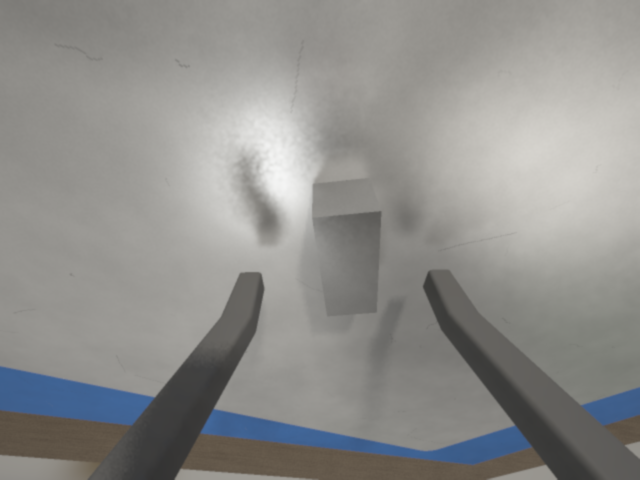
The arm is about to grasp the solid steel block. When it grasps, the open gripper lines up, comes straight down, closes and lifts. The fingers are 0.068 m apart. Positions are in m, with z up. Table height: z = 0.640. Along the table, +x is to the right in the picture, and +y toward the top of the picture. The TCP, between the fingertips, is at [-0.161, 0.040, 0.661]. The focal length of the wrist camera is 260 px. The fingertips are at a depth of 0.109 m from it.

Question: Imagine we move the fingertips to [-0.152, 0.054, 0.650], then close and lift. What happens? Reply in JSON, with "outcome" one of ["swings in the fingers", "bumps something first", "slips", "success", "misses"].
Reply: {"outcome": "success"}
